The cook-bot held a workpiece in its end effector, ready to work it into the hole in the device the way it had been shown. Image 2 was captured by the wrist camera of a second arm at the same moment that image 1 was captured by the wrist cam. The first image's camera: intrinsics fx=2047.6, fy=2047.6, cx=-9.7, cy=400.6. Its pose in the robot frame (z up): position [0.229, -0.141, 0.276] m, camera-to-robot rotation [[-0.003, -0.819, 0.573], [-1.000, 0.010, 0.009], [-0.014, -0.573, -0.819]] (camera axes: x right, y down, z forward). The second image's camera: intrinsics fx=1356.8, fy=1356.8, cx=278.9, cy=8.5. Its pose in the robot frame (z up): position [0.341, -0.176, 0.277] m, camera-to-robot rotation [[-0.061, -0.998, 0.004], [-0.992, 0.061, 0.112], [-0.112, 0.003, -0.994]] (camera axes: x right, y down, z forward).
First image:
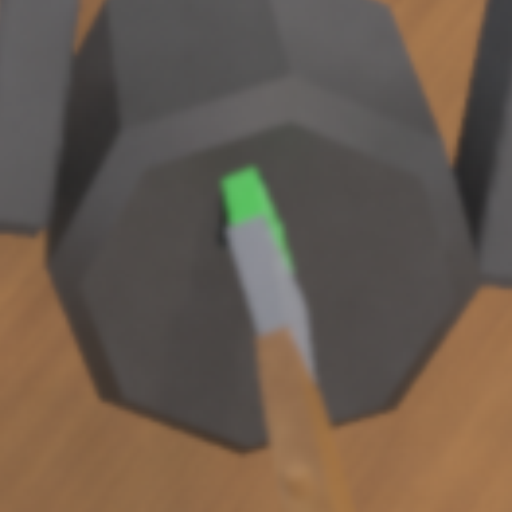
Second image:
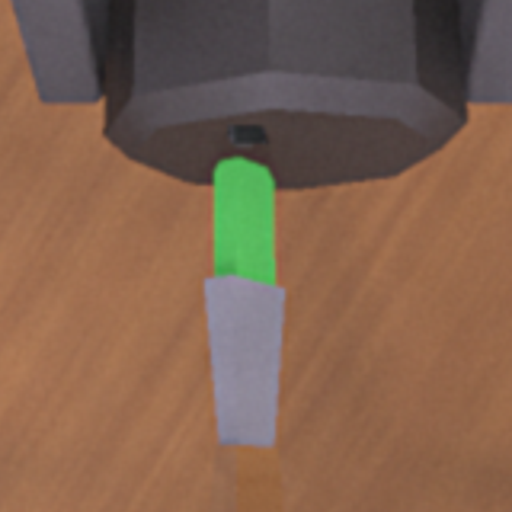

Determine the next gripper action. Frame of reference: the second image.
Turn the workpiece 28° clockwise, as seen from its rear end. Shift the workpiece 3.2 mm further from the camera. Then push it straight in.
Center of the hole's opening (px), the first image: (241, 213)
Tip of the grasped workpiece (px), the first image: (250, 197)
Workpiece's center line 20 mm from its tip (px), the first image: (283, 341)
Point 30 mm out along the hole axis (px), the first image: (287, 438)
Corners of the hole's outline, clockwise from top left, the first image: (224, 175), (266, 176), (257, 250), (216, 248)
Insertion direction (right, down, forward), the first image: [0.00, -0.56, 0.83]
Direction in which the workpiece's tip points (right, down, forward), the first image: [0.00, -0.56, 0.83]
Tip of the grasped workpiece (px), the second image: (244, 165)
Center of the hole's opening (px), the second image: (247, 135)
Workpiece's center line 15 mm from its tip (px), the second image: (245, 342)
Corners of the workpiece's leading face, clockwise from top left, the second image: (220, 161), (239, 157), (267, 168), (248, 172)
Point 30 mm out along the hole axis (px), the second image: (250, 491)
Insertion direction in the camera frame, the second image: [-0.02, -0.93, 0.36]
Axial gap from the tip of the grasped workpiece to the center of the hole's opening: 3.6 mm
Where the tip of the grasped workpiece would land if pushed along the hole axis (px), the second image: (243, 125)
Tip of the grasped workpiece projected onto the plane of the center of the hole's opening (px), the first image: (245, 175)
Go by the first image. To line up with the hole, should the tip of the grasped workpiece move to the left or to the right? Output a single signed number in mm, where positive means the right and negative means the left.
-0.9
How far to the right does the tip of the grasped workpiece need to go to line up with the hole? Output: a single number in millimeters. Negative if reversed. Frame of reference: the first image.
-0.9
